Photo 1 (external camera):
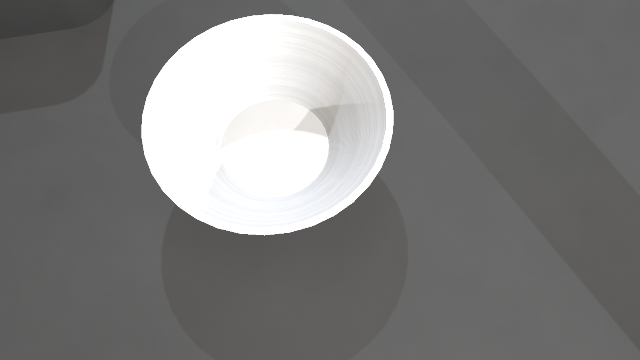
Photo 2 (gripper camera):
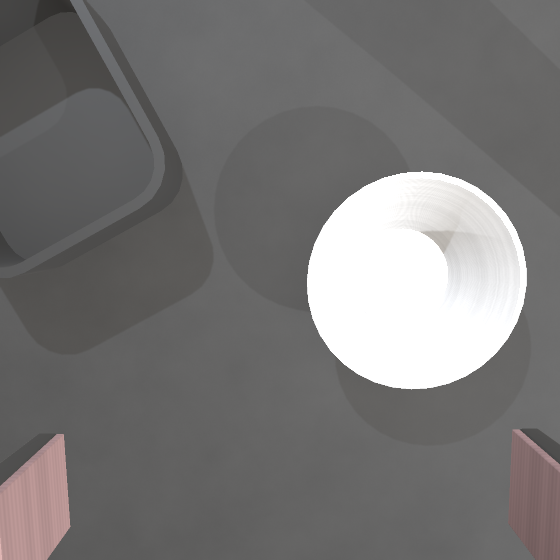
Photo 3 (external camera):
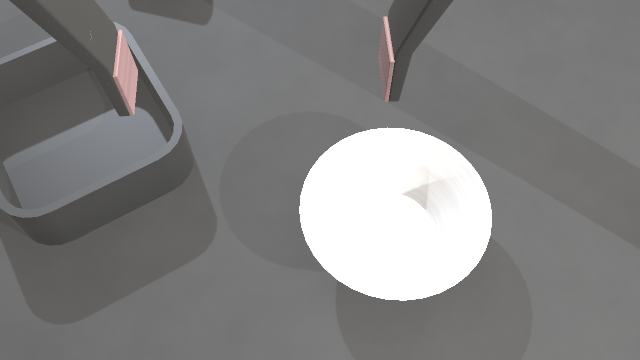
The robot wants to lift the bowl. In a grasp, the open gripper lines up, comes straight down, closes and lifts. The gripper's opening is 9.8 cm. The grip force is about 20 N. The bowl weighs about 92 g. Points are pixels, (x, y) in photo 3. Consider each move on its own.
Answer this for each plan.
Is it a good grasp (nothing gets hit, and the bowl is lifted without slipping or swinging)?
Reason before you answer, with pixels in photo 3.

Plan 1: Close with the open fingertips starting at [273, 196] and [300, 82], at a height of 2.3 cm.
Way in: clear.
Between the pads: nothing. They close 0.9 cm to the side of it.
Answer: No.

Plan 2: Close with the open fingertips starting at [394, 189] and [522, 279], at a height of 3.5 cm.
Way in: clear.
The fingers overlap it by 0.5 cm from their tips.
Width at the pads: 1.2 cm
Once gripped, the pads press on it about 20° from head-on.
Weight: about 92 g
Center of mass: [391, 223], 5.8 cm horizontally from the middle of where it's gripped
That's more twist than the pads can resist.
Answer: No.
